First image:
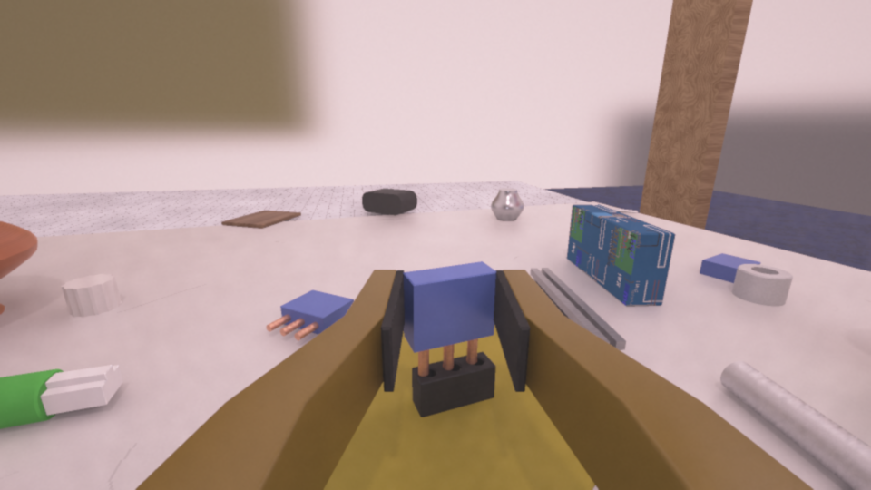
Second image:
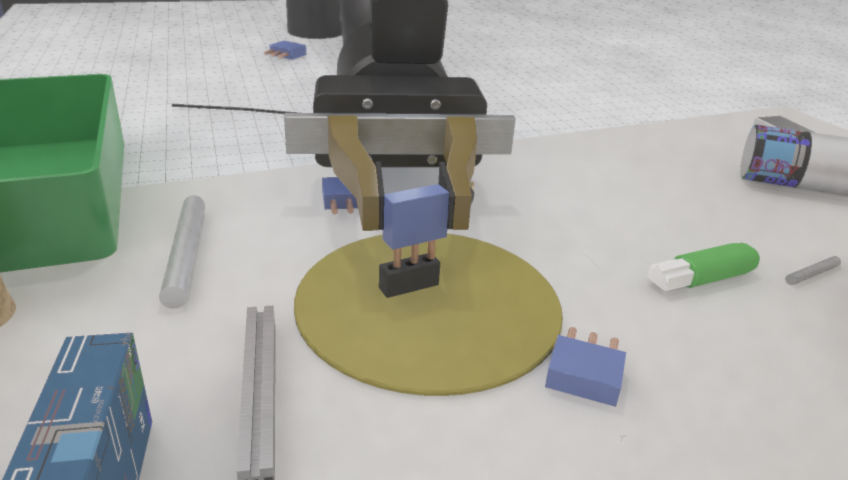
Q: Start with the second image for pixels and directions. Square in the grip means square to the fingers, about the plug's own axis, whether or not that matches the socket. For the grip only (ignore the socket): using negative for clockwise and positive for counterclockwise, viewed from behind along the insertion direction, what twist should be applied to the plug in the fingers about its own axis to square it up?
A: -22°
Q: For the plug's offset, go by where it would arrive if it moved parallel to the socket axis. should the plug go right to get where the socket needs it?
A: no
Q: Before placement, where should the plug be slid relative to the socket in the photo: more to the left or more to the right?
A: It should be slid more to the left.
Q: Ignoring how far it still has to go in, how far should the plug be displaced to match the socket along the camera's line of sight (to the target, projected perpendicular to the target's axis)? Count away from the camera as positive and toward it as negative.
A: -0.9 mm
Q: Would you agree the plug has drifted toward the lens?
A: No
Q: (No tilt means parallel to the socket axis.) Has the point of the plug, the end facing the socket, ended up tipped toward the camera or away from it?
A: Toward the camera
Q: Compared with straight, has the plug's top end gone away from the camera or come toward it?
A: Away
